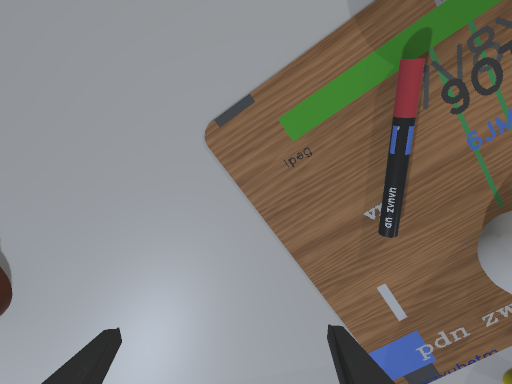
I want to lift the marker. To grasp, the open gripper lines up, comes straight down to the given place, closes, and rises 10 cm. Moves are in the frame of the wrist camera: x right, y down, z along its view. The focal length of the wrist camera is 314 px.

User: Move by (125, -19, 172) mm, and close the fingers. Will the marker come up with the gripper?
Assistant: Yes

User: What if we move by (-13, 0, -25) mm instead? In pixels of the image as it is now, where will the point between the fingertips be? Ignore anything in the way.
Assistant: (159, 379)

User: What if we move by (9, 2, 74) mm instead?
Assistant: (254, 276)

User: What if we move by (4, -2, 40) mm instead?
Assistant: (242, 287)
